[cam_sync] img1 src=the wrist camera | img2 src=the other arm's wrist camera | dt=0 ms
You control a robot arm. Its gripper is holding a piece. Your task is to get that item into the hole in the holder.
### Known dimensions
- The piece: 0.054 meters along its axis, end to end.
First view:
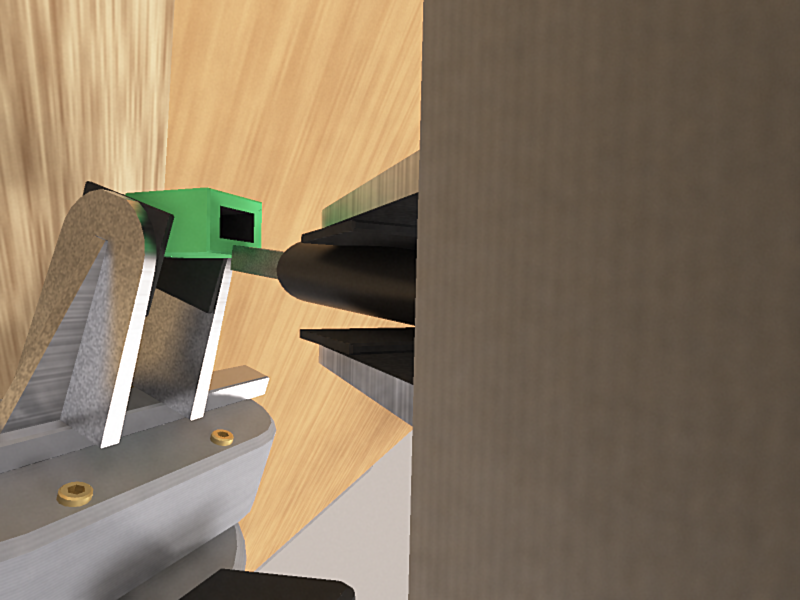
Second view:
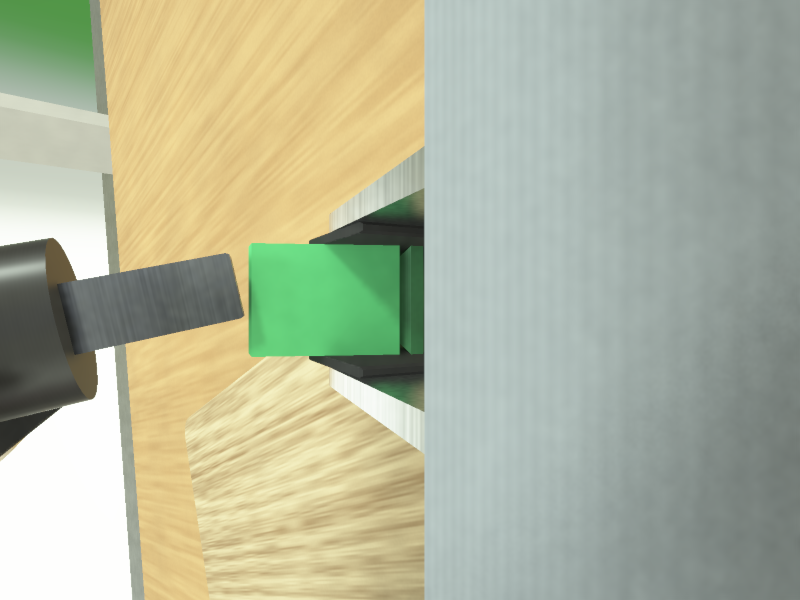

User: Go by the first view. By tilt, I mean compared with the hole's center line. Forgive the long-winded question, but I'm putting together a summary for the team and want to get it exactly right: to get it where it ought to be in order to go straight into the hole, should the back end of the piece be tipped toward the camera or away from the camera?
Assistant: Away

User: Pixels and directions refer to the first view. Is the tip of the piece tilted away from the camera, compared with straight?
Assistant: Yes

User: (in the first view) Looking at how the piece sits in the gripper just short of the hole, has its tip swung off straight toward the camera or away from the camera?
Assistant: Its tip has swung 13° away from the camera.

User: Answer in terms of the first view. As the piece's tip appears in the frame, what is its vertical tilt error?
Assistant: Tip tilted up

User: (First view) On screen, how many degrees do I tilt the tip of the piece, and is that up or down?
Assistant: 6°, down

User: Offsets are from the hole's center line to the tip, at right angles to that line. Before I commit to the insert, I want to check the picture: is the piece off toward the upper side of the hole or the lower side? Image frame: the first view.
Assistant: It's off toward the lower side in the picture.

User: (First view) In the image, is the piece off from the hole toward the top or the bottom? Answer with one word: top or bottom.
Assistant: bottom

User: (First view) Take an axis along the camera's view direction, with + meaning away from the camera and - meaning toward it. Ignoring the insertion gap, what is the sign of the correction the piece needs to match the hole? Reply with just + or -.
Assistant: -
